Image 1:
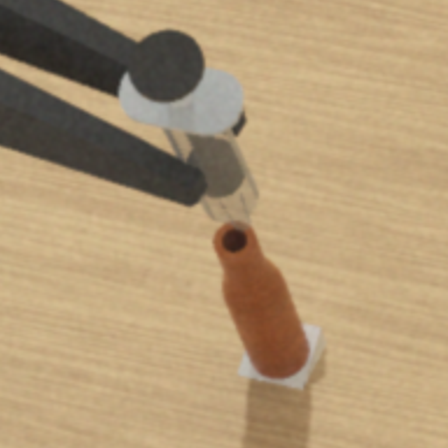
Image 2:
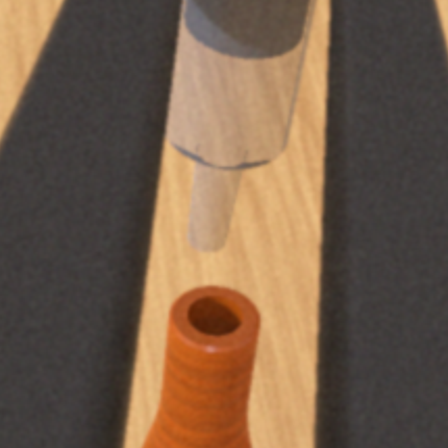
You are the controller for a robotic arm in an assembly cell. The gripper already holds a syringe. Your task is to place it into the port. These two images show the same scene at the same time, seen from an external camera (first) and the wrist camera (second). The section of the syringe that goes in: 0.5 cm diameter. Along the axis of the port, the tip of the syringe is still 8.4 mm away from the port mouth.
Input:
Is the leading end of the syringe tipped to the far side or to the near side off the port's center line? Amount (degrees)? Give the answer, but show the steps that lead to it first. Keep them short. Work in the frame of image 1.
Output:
If it were straight, the syringe would be seen about 26° from end-on
It's seen about 24° from end-on
Its tail end leans 26 - 24 = 2° to the near side, so its leading end points to the far side
Final answer: far side, 2 degrees
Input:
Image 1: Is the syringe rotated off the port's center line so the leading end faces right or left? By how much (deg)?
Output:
right, 2 degrees
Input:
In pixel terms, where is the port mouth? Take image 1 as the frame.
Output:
(234, 240)
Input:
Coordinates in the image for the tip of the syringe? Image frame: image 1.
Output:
(242, 222)
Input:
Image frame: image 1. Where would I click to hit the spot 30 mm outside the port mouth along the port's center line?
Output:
(211, 184)
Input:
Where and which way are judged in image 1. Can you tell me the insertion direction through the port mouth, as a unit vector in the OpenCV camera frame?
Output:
[0.22, 0.43, 0.87]
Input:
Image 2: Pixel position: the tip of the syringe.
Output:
(206, 239)
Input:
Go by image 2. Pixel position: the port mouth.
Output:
(215, 315)
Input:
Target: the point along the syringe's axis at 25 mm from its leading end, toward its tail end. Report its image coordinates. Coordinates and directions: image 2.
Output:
(239, 47)
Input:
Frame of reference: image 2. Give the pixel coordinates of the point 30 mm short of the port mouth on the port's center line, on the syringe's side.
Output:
(243, 92)
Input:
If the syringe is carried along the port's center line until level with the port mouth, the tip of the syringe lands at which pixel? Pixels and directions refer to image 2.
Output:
(199, 297)
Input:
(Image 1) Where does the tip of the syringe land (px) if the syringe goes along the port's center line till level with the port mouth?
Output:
(248, 237)
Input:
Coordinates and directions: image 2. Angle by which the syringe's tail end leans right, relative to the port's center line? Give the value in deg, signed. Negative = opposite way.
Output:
2
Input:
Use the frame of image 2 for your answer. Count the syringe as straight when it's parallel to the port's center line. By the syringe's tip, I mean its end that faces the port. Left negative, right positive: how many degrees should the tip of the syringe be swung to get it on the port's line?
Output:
2°
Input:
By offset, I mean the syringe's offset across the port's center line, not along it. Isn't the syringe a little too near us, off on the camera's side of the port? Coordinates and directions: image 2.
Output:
No
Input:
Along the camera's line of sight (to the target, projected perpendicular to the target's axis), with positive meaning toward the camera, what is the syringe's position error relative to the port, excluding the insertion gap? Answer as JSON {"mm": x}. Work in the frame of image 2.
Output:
{"mm": -2.5}
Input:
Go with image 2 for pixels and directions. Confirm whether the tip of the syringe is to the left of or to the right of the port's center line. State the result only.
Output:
left
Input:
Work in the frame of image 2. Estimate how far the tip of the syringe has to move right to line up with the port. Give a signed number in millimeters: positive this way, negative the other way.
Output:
1.9
